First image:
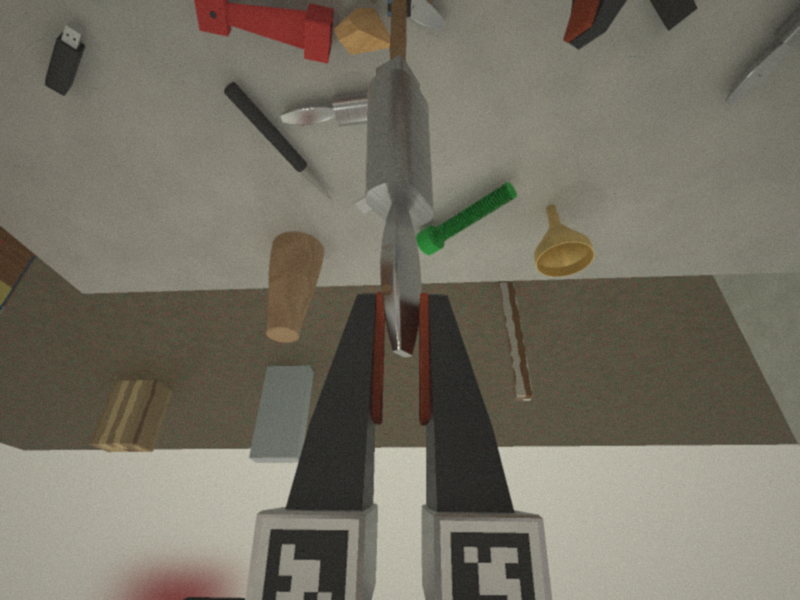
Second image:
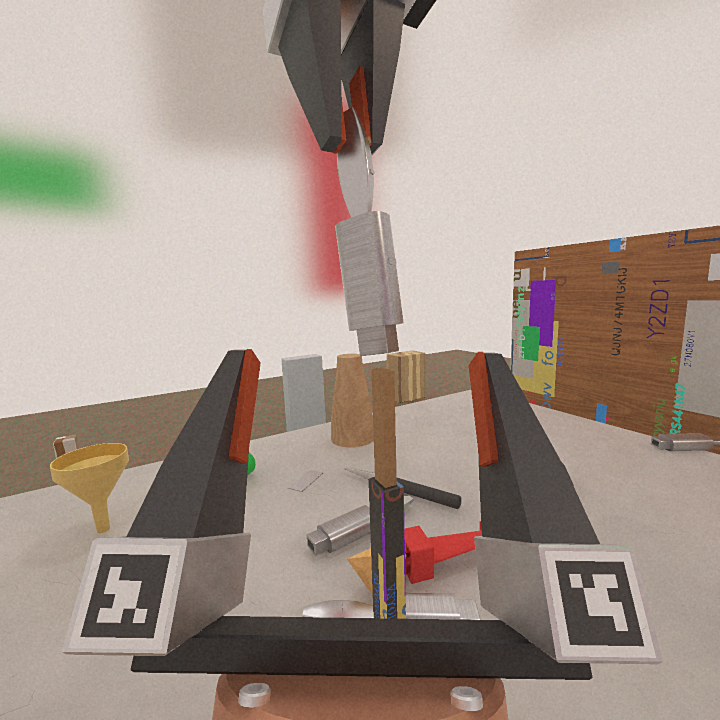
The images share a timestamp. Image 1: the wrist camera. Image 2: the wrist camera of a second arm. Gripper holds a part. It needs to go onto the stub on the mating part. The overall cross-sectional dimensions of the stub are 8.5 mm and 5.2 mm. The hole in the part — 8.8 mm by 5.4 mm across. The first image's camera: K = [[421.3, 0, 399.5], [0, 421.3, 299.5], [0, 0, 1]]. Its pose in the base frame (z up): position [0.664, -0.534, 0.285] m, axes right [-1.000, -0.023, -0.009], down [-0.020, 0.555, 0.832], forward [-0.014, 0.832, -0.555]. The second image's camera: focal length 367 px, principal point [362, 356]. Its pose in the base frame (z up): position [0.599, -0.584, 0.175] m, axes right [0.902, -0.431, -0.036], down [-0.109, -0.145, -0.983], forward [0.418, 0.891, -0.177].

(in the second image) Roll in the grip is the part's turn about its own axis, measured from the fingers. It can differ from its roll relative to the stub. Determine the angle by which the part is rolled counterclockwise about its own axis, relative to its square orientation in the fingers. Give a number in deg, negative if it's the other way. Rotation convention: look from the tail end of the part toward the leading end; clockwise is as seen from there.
30

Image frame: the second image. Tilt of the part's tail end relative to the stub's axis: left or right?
left

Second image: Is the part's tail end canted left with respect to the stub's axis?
yes

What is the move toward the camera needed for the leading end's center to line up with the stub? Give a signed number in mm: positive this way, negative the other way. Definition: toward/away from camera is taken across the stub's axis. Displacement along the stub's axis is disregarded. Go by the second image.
1.2

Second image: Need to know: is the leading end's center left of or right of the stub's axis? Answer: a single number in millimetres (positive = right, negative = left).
-1.0

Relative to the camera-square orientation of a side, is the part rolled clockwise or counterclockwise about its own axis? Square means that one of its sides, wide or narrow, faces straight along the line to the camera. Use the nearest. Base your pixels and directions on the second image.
clockwise

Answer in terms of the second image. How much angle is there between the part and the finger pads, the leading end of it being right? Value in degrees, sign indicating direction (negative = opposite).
1

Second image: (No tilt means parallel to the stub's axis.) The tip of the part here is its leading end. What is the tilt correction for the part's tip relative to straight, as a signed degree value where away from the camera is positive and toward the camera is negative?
+8°

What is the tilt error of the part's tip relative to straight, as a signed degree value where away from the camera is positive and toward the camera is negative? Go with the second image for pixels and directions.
-8°

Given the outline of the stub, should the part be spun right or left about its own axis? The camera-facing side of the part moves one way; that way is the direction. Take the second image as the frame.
left

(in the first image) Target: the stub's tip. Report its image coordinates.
[397, 61]

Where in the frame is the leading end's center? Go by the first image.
[398, 76]

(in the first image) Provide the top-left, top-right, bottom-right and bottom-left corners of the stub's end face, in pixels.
[389, 47], [406, 47], [405, 74], [390, 74]

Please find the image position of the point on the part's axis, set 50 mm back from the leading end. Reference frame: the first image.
[400, 205]

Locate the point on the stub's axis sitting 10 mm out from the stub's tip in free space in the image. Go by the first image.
[397, 78]

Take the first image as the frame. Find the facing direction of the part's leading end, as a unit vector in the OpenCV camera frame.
[-0.01, -0.91, 0.40]

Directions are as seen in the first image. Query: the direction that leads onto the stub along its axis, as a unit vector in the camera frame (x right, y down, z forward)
[0.01, -0.83, 0.55]

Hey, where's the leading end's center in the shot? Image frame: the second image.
[379, 353]

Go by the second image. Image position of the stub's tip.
[382, 370]

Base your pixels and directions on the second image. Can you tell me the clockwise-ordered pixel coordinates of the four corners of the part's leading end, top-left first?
[359, 356], [372, 354], [399, 351], [387, 353]

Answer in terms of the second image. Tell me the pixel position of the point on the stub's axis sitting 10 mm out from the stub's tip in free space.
[381, 344]

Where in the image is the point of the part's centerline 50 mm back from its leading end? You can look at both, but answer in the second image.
[362, 222]

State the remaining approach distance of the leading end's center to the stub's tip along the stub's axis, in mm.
6.1 mm

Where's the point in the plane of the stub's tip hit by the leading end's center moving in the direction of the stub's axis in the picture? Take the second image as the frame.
[380, 369]

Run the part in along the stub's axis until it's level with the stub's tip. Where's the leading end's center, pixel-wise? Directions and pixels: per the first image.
[398, 66]

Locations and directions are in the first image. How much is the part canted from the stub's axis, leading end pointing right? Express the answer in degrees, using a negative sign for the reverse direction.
-1
